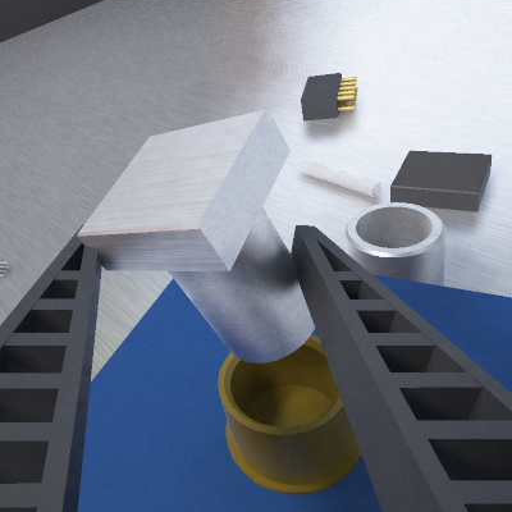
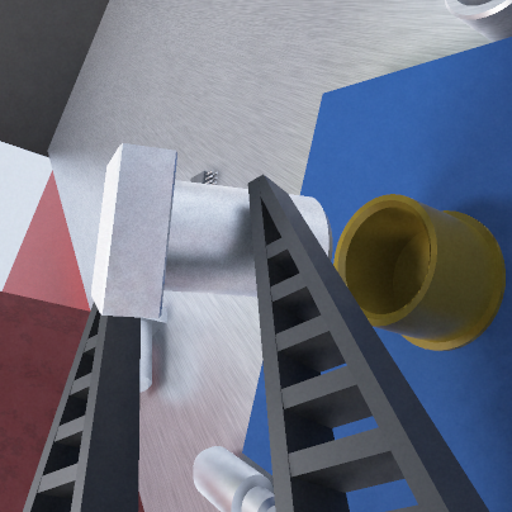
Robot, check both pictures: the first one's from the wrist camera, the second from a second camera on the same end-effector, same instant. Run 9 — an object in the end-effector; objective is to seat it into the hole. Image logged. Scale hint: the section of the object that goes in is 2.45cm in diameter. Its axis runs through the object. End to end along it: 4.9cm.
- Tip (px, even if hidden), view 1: [273, 324]
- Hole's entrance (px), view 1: [281, 377]
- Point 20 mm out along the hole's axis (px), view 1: [270, 325]
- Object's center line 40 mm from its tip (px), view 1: [192, 206]
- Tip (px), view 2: [312, 248]
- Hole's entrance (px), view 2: [380, 257]
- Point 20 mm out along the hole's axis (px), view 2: [323, 237]
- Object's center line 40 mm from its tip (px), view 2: [146, 232]
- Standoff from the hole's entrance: 25.1 mm
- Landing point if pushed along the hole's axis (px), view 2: [386, 273]
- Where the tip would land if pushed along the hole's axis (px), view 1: [287, 392]
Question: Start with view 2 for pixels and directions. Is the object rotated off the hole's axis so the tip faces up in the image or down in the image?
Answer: Up
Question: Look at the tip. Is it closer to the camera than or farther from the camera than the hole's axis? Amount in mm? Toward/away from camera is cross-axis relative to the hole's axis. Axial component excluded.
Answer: Closer, 3.8 mm
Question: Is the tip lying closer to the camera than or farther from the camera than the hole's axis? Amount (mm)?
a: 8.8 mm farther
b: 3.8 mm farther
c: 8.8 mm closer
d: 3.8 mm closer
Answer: d
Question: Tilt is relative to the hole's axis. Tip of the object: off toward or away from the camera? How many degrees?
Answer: Toward, 11°
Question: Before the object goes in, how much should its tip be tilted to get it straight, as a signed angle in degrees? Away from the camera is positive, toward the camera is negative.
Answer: +11°
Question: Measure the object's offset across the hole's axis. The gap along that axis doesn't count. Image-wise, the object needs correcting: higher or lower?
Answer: Higher
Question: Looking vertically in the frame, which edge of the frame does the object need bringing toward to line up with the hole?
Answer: The top edge
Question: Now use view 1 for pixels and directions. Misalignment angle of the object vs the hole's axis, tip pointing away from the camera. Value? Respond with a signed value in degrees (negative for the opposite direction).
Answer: 2
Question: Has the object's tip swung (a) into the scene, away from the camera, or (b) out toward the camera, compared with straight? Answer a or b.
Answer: a
